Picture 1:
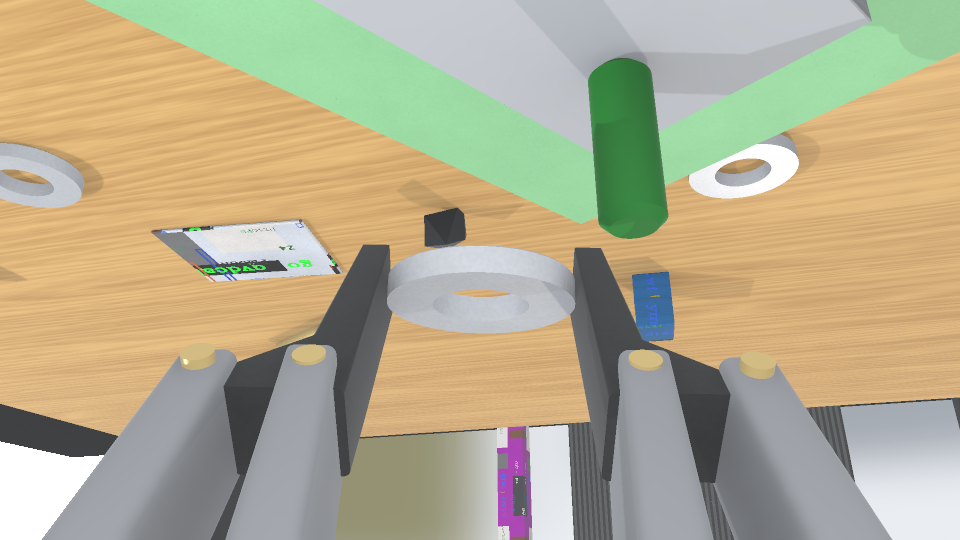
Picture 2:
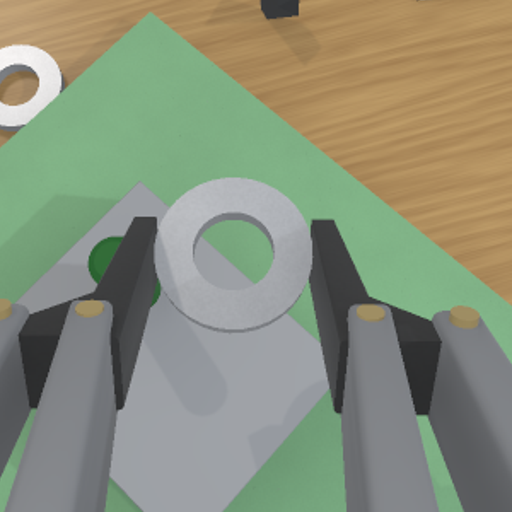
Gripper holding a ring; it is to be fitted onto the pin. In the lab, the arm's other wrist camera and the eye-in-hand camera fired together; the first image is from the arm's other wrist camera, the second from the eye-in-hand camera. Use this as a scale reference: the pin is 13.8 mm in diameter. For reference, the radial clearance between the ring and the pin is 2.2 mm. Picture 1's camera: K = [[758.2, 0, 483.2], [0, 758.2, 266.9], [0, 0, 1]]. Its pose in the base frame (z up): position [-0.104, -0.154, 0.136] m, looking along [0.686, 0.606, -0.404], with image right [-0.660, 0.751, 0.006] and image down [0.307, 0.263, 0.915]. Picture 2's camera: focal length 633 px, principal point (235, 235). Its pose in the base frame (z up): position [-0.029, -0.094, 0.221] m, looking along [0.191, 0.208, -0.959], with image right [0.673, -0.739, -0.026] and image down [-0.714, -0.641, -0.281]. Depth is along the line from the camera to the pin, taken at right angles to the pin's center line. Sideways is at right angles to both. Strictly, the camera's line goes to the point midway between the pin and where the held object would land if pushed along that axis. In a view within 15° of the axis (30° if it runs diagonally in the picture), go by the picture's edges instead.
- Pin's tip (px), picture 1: (633, 228)
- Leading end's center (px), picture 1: (481, 281)
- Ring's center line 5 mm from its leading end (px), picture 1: (480, 306)
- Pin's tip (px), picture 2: (113, 260)
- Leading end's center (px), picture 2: (233, 256)
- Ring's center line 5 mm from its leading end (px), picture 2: (233, 250)
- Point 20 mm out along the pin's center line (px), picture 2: (94, 237)
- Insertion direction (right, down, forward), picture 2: [0.03, 0.28, 0.96]
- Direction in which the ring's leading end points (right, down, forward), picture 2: [0.00, 0.32, 0.95]
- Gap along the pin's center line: 12.1 mm
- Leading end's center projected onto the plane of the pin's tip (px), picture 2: (234, 269)
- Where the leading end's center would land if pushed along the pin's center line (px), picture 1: (481, 224)
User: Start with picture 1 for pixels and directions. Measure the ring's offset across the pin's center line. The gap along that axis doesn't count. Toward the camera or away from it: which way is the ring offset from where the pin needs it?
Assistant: Toward
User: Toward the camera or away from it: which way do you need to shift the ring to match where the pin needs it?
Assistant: Away
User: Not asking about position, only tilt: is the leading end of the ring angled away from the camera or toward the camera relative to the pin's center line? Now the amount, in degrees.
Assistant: Toward, 2 degrees
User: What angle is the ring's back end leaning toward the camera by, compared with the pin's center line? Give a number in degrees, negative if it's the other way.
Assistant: -2
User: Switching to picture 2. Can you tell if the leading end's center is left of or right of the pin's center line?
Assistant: Right
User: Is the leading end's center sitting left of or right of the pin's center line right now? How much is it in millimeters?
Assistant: Right, 25.9 mm
